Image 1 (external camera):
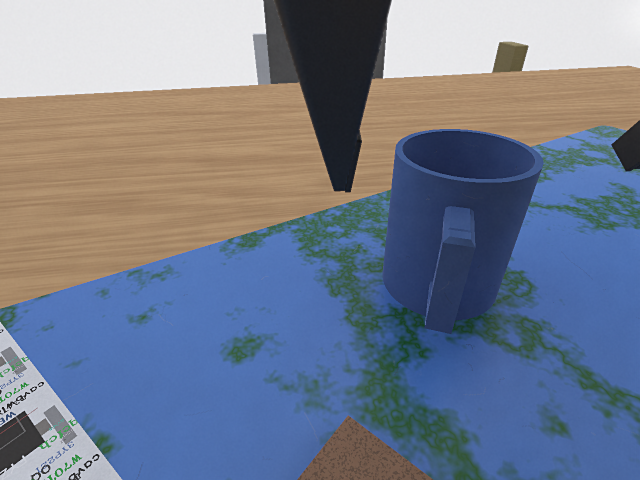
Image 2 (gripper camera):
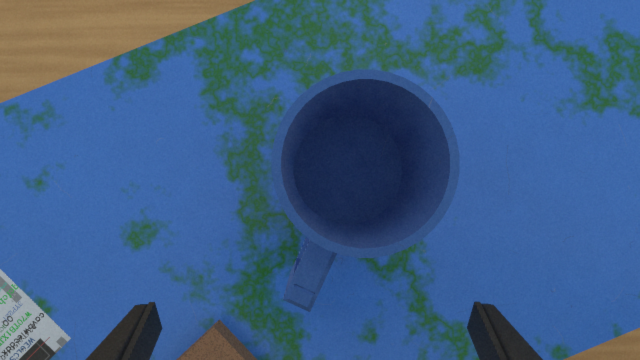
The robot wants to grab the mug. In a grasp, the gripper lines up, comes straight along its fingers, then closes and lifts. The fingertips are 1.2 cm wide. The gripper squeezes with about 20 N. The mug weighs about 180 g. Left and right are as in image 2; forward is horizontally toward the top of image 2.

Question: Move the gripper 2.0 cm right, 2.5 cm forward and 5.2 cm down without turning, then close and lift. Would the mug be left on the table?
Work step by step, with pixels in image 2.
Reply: Open fingertips: (249, 220) and (469, 221)
Their height above the table: 4.6 cm
Way in: clear.
The fingers overlap it by 3.2 cm from their tips.
Width at the pads: 5.3 cm
Once gripped, the pads press on it head-on.
Weight: about 180 g
Center of mass: (347, 179)
The pads can hold that.
Answer: No.
